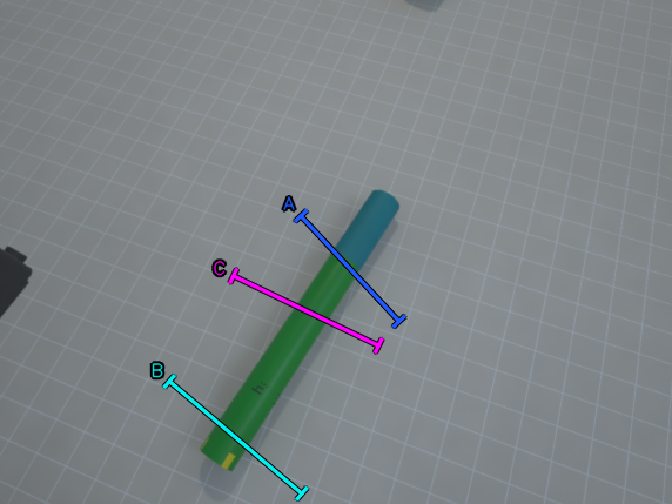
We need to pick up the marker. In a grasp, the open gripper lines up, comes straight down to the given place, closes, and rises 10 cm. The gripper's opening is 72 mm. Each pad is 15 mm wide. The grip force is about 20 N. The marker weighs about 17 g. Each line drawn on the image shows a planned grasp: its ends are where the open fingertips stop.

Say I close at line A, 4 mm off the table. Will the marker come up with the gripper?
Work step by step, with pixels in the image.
Open fingertips: (300, 216) and (399, 321)
Way in: clear.
The fingers overlap it by 12 mm from their tips.
Width at the pads: 19 mm
Once gripped, the pads press on it head-on.
Weight: about 17 g
Center of mass: (310, 315), 30 mm horizontally from the middle of where it's gripped
The pads can hold that.
Answer: Yes.
